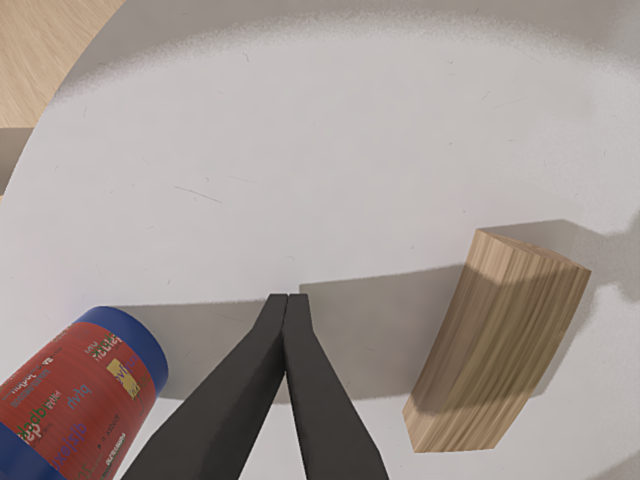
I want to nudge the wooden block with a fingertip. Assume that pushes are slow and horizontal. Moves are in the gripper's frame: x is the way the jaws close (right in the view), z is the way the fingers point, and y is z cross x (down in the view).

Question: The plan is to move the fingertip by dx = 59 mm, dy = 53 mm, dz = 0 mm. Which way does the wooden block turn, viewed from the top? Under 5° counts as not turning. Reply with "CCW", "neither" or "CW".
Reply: CCW

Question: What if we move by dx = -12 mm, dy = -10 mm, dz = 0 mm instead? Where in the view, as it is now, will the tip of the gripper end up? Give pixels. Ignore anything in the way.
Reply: (251, 288)

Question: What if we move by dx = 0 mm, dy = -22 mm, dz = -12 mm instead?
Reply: (282, 269)
